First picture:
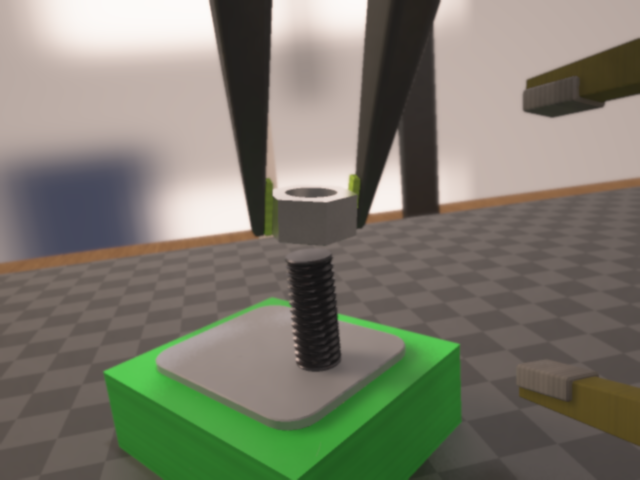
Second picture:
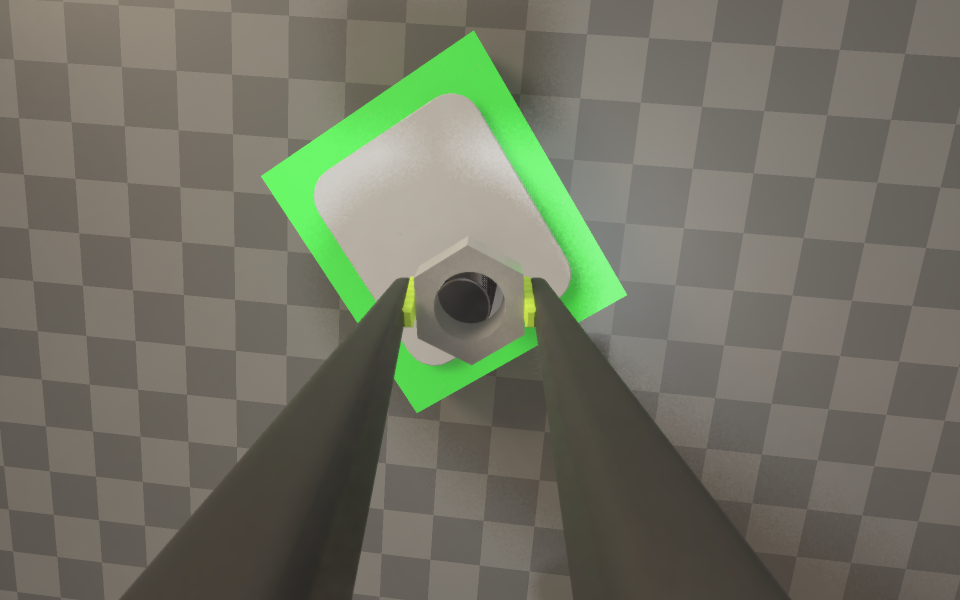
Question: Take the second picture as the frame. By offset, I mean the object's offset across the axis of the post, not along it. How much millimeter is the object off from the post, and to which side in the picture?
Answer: 3 mm to the right
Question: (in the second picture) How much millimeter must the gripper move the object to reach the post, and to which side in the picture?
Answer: 3 mm to the left
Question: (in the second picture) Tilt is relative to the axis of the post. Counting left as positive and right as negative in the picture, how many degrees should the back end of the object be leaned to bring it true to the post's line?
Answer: 4°
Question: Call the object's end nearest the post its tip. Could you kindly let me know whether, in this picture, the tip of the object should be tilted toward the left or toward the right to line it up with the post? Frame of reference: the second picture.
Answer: The tip should be tilted toward the right.
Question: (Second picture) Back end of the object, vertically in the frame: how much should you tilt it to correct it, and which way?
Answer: 4°, up
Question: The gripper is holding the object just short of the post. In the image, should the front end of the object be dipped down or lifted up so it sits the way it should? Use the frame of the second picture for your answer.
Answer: down
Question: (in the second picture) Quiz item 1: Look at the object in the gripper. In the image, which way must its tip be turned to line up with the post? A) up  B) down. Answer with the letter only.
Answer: B
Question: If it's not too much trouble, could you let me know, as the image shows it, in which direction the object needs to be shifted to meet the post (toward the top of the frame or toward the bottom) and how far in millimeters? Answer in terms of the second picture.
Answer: Toward the bottom of the frame, 5 mm
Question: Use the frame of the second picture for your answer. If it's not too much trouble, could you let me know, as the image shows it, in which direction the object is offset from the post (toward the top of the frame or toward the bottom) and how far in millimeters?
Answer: Toward the top of the frame, 5 mm
